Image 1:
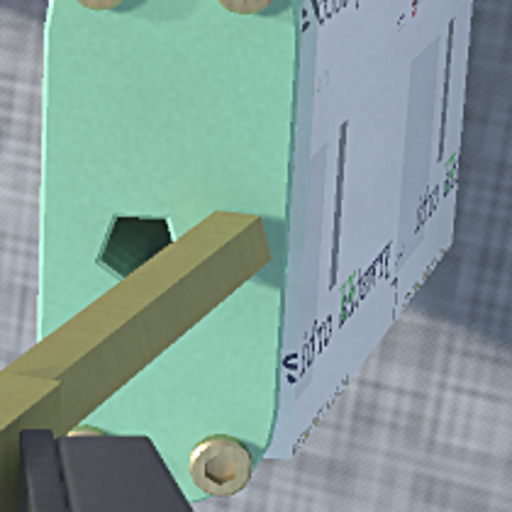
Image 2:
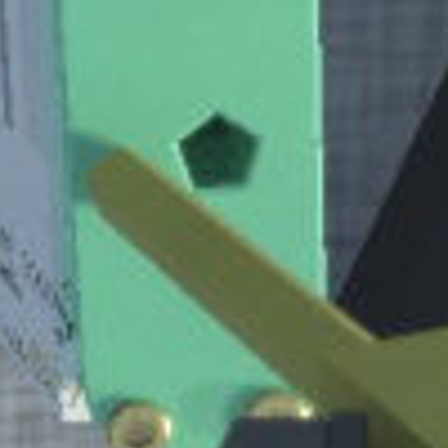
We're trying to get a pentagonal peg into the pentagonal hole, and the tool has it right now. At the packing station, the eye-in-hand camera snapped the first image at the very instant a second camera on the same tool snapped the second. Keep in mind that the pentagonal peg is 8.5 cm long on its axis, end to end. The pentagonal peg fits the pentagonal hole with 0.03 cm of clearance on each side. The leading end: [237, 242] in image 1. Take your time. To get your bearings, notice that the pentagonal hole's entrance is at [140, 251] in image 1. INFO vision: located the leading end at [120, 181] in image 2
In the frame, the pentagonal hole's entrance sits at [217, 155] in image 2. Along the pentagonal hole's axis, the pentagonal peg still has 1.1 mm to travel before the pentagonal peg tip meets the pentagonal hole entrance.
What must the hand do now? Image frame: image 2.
Tilt the pentagonal peg's tail end 16 deg to the left and 4 deg toward the viewer, pivoting on its leading end. Shift the pentagonal peg 10 mm to the right. Then push it straight in.

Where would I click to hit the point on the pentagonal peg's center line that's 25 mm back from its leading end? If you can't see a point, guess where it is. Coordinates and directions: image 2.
[216, 262]

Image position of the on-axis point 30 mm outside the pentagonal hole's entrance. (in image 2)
[252, 256]

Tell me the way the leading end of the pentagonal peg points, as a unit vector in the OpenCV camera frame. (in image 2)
[-0.41, -0.33, 0.85]

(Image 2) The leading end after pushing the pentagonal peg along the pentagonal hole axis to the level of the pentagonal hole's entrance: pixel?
[119, 178]

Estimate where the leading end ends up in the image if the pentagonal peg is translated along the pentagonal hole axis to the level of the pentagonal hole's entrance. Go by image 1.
[237, 239]

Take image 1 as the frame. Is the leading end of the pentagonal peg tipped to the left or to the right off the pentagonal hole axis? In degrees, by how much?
Right, 16 deg

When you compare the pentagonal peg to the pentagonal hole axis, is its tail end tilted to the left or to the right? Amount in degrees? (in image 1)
Left, 16 deg
